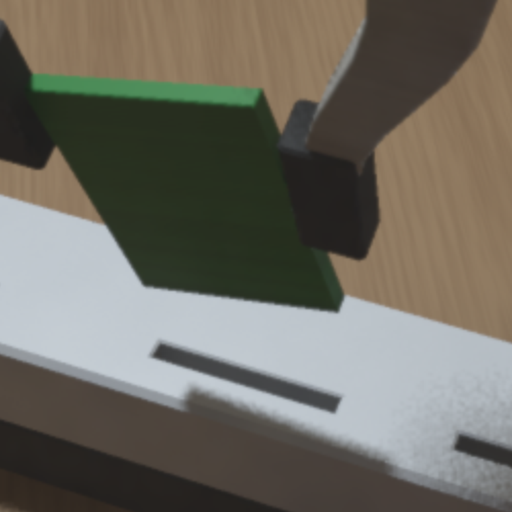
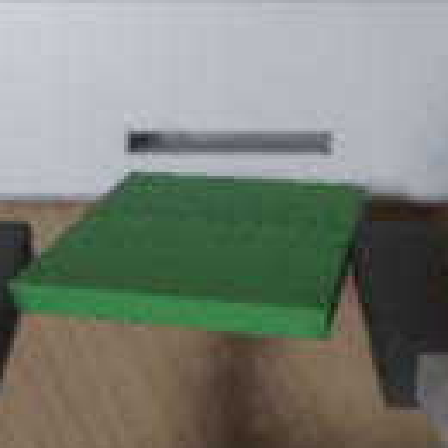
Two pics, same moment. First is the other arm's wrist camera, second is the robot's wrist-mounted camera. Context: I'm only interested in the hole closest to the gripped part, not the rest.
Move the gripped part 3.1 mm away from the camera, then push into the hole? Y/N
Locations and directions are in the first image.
No. Swing the gripped part's back end 15° right, pivoting on its leading end. Then make that move, and push it straight in.
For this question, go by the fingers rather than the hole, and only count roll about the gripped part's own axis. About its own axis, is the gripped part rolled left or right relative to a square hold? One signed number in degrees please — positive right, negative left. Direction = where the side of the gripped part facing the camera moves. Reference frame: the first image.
1
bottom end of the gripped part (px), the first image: [242, 292]
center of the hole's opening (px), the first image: [245, 376]
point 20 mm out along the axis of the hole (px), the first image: [240, 304]
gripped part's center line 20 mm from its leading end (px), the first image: [199, 209]
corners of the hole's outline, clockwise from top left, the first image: [159, 341], [341, 396], [334, 412], [150, 355]
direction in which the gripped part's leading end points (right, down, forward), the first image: [0.21, 0.55, 0.81]
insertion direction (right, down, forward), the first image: [-0.06, 0.59, 0.80]
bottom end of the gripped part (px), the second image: [245, 187]
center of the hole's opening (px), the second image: [229, 143]
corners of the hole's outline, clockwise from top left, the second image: [126, 132], [333, 133], [333, 154], [126, 153]
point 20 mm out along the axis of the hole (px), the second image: [232, 162]
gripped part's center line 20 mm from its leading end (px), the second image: [213, 234]
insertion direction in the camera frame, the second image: [0.00, -0.01, 1.00]
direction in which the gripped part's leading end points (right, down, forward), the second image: [0.24, -0.13, 0.96]
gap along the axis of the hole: 26.6 mm
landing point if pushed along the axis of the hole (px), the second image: [239, 158]
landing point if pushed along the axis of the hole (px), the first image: [248, 389]
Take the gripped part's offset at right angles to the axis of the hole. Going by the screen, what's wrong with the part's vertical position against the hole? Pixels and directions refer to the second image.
It's low
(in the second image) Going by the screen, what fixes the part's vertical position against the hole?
Bring it higher
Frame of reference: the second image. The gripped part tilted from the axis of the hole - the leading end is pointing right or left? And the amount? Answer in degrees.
14° right
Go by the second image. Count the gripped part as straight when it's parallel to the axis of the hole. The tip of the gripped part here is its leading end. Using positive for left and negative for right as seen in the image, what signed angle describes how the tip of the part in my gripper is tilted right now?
-14°
